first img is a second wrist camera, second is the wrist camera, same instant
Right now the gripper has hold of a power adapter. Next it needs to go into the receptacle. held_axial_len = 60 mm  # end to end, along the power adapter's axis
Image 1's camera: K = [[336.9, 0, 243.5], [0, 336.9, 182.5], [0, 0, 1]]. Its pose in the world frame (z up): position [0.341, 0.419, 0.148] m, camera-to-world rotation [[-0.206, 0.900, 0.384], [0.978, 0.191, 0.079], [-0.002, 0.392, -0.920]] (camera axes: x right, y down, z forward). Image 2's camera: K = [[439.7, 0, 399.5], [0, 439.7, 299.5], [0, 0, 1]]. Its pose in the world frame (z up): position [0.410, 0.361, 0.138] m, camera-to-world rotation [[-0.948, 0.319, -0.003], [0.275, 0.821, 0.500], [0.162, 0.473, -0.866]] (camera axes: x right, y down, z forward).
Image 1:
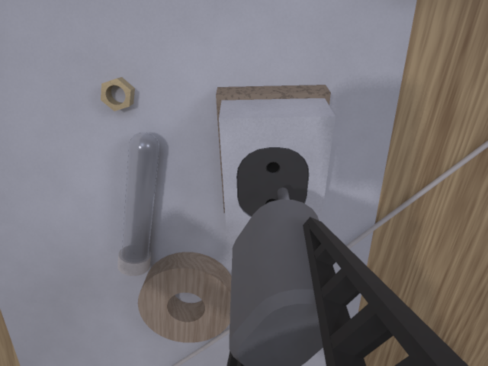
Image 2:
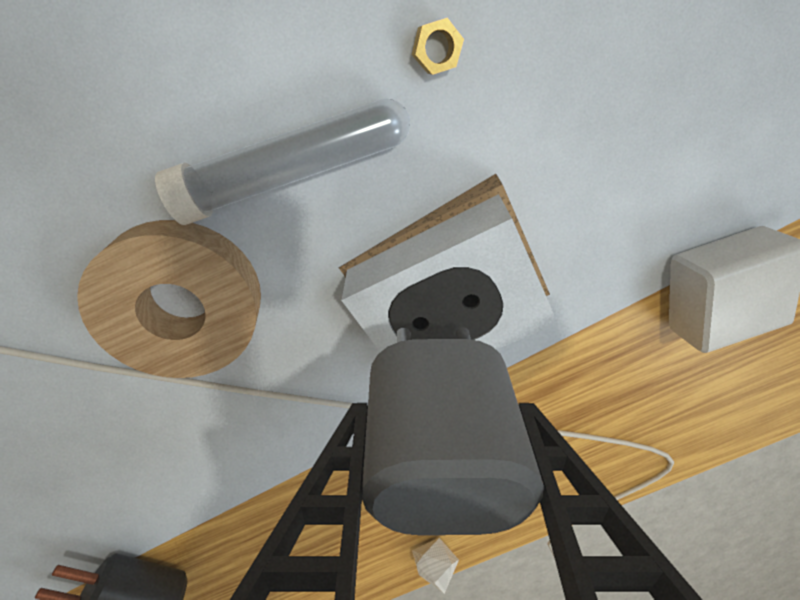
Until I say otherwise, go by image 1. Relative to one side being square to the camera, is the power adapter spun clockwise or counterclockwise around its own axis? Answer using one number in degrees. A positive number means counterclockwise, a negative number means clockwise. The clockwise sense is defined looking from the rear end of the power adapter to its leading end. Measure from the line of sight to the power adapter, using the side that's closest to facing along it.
-35
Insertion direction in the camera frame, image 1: [0.00, -0.55, 0.83]
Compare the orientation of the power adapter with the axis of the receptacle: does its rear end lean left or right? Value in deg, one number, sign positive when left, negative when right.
0
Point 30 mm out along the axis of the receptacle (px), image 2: (454, 374)
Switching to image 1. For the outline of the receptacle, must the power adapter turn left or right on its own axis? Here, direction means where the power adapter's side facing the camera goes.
Left
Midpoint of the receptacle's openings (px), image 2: (445, 313)
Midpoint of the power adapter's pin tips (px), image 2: (432, 332)
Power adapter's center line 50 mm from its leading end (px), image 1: (282, 309)
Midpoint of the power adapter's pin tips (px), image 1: (270, 207)
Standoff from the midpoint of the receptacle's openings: 8.8 mm
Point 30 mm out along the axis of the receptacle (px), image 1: (278, 233)
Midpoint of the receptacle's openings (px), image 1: (272, 186)
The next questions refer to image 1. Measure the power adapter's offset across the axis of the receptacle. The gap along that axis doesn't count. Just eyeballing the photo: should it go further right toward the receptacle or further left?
It should go further right.
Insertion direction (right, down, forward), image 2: [0.00, -0.55, 0.83]
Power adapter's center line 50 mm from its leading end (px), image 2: (448, 465)
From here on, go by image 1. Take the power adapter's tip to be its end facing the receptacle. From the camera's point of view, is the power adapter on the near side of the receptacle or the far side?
The far side.
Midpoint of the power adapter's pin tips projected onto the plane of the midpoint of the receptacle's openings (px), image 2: (431, 316)
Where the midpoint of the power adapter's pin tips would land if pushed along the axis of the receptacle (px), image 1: (269, 195)
